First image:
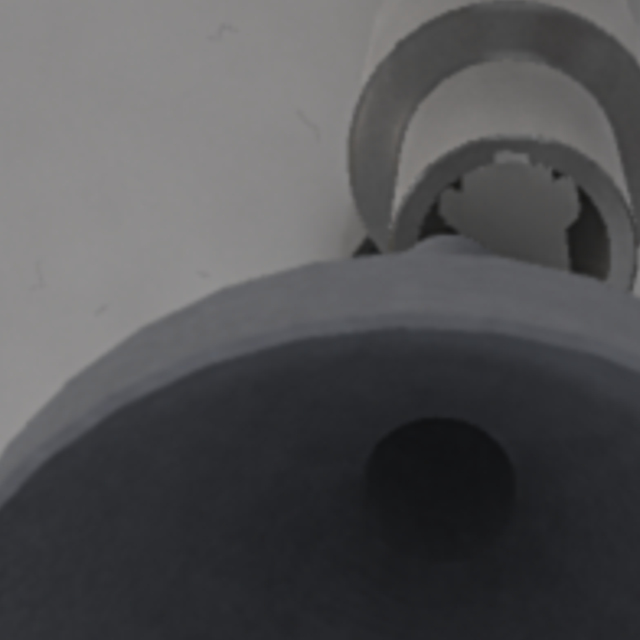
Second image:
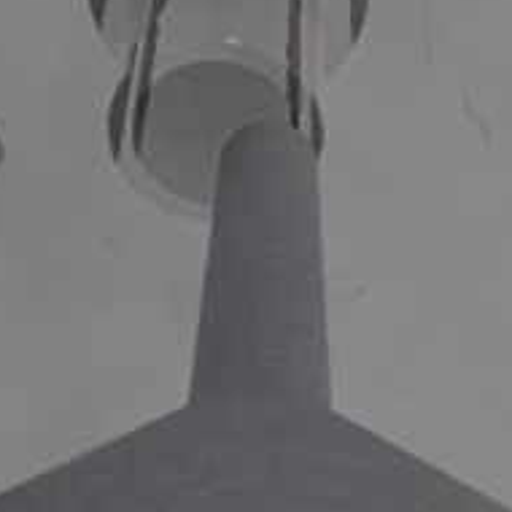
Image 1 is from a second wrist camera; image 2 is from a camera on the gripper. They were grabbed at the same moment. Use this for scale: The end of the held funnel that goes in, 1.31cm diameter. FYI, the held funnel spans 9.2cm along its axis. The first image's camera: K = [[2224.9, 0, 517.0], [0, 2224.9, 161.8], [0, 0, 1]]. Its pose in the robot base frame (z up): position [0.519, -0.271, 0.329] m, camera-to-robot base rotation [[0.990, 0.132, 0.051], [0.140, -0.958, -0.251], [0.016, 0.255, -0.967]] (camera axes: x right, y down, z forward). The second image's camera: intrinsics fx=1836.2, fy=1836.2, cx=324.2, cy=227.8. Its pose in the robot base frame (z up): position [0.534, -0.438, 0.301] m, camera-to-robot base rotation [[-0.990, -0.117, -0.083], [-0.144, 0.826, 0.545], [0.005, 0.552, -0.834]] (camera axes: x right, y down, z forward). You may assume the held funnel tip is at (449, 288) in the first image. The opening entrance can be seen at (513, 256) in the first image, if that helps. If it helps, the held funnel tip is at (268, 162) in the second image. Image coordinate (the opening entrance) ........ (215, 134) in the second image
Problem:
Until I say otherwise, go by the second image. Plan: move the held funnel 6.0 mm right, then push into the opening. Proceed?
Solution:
No. That move goes the wrong way. Shift the held funnel 6.0 mm left. Then push it straight in.
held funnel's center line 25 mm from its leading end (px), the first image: (444, 383)
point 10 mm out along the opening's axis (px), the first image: (515, 288)
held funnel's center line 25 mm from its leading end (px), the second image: (263, 296)
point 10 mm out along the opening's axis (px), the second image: (211, 182)
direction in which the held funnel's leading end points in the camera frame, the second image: [-0.01, -0.55, 0.84]
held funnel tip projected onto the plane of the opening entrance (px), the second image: (269, 128)
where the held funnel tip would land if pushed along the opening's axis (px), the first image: (450, 264)
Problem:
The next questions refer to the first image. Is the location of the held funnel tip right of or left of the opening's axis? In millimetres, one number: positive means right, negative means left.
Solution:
-6.1
